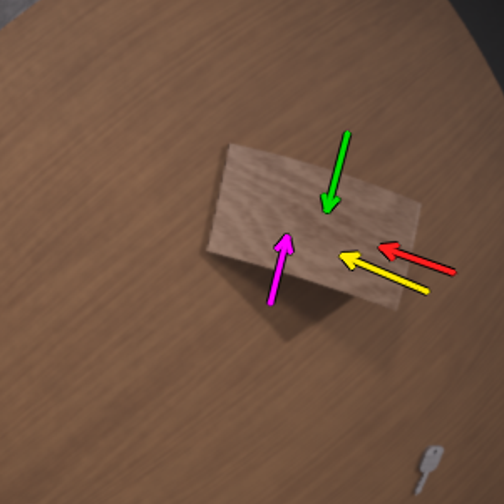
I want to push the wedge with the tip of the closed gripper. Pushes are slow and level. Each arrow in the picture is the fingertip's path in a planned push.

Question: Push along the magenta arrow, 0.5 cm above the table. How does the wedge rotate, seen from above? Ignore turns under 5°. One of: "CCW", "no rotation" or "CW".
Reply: CW
